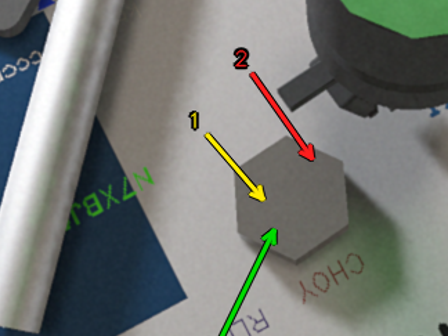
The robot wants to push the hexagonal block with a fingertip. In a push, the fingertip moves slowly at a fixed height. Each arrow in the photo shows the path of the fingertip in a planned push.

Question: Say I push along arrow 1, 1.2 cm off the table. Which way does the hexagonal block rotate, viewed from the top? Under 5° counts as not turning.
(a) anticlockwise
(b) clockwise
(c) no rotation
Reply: a
